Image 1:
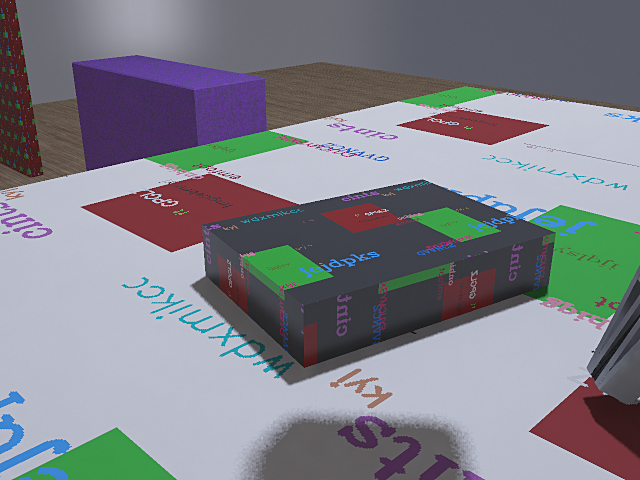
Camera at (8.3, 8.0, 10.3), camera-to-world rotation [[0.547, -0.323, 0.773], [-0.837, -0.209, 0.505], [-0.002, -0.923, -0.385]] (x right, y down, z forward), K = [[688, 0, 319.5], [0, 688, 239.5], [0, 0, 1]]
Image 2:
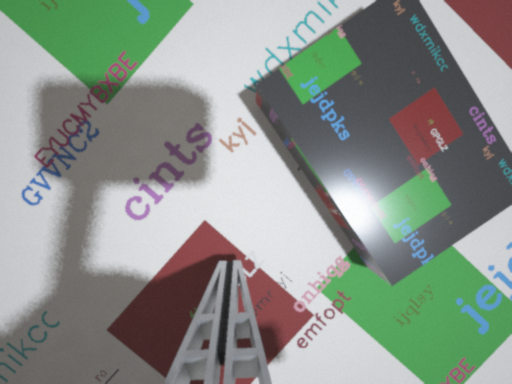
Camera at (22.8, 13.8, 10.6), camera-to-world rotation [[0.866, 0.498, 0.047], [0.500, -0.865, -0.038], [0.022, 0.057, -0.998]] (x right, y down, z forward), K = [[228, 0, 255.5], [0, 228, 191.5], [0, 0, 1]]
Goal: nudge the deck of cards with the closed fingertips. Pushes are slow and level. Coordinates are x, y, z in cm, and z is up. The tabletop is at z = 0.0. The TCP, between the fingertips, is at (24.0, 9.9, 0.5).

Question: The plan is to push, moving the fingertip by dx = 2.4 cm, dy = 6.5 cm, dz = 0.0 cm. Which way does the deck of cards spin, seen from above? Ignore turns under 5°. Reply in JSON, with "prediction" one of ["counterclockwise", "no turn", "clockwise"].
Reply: {"prediction": "no turn"}
